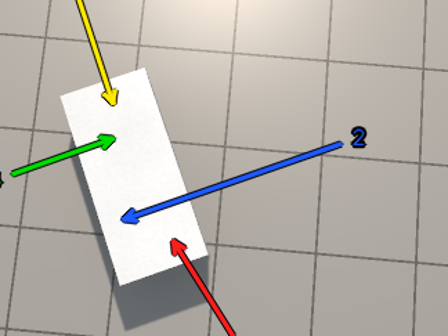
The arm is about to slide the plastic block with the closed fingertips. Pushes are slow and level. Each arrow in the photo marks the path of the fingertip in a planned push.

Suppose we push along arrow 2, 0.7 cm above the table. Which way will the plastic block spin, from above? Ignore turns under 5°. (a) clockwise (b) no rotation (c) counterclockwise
a
